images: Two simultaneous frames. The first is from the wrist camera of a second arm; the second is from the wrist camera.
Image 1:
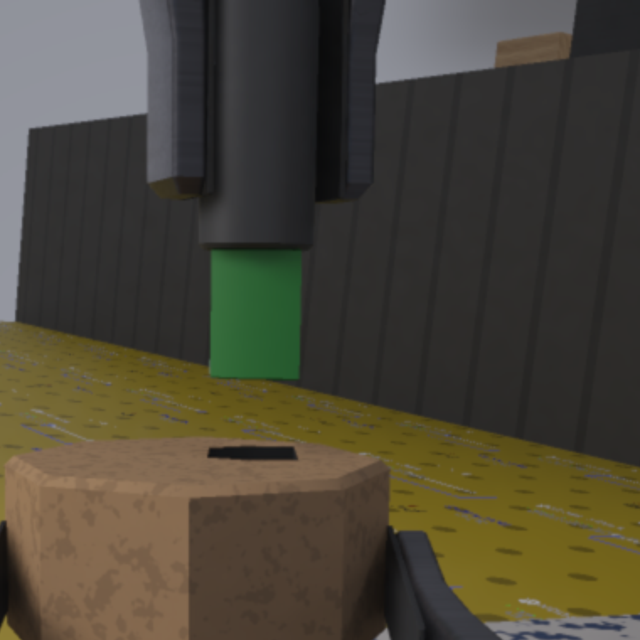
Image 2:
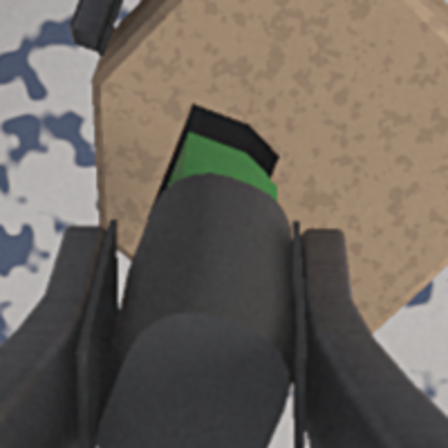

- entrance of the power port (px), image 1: (252, 452)
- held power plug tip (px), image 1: (253, 376)
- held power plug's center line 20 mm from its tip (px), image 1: (256, 222)
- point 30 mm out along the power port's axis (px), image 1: (254, 224)
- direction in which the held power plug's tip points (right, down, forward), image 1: [-0.01, 0.99, 0.14]
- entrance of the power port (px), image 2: (216, 179)
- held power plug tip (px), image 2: (212, 208)
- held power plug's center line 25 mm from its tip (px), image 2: (204, 294)
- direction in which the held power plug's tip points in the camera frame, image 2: [0.05, -0.34, 0.94]
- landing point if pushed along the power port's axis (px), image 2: (215, 179)
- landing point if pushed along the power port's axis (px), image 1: (252, 452)
